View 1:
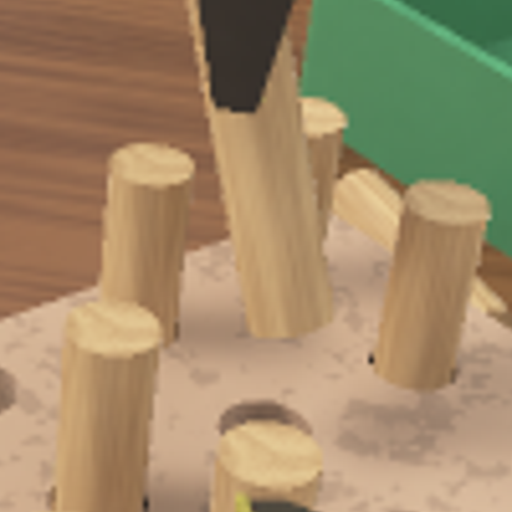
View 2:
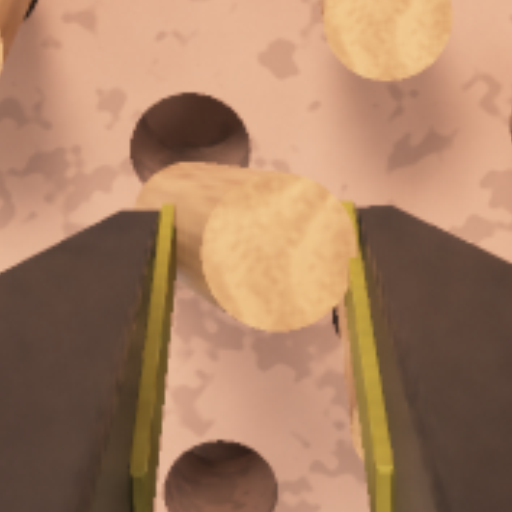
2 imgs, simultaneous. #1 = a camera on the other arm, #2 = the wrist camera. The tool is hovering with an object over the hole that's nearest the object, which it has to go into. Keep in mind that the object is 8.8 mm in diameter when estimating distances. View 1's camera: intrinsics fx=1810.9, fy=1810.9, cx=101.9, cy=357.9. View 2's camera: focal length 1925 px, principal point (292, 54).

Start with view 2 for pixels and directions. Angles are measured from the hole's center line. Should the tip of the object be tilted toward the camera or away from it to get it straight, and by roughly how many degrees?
Toward the camera, 19°
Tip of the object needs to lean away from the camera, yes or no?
No
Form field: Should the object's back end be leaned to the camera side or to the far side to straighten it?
The back end should be leaned 19° to the far side.
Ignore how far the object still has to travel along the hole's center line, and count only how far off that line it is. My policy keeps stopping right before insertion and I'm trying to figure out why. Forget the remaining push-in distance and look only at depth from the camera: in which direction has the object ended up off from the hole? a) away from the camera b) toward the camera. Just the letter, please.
a
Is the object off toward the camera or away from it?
away
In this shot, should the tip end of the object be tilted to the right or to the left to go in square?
It should be tilted to the right.
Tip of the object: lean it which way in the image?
Right
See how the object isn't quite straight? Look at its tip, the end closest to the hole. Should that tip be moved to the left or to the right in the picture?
Right
